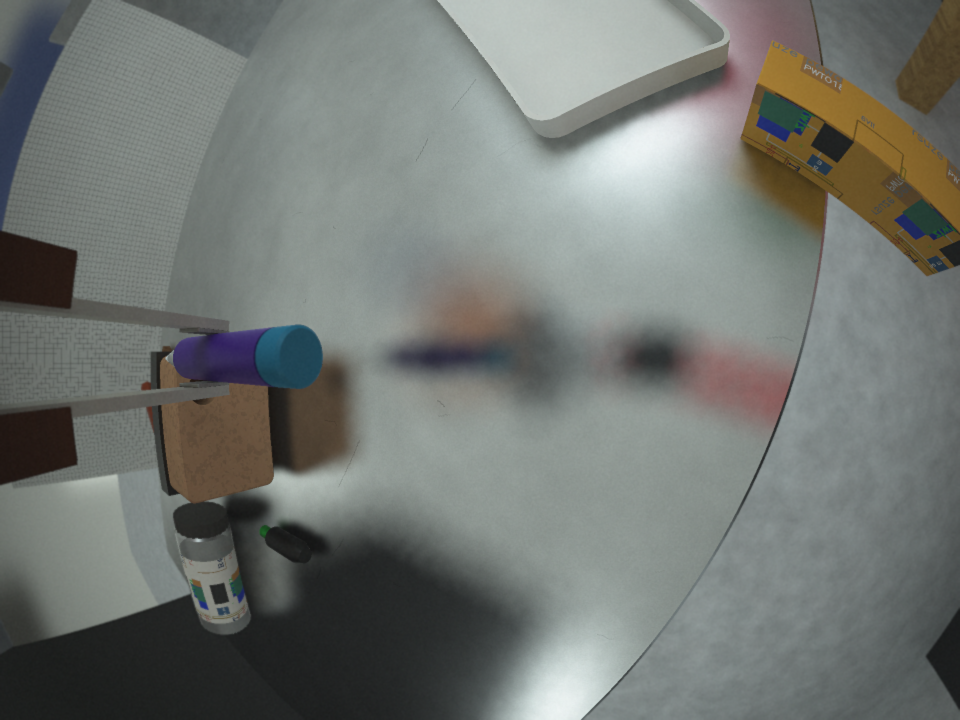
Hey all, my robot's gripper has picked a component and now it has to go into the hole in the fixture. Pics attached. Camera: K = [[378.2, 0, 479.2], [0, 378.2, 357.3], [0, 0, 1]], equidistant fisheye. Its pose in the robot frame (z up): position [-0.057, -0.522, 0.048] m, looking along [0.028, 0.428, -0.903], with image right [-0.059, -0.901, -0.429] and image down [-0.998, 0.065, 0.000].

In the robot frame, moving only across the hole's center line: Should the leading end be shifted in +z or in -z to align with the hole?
-z
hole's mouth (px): (203, 388)
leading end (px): (166, 358)

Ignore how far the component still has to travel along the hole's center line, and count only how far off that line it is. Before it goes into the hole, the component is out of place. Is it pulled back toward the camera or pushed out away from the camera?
Pulled back

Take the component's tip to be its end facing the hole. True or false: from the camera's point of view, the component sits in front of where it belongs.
True
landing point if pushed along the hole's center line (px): (165, 358)
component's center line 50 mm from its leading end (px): (203, 357)
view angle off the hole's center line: 23 degrees

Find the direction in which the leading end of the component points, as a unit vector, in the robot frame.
[0.06, 1.00, 0.02]

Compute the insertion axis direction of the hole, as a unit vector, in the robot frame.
[0.06, 1.00, 0.00]

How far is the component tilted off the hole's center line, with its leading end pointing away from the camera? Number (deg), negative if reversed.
-1

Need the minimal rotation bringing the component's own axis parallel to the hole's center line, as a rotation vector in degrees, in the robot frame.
[-1, 0, 0]

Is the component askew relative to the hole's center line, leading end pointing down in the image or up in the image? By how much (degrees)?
0 degrees
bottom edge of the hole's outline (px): (202, 405)
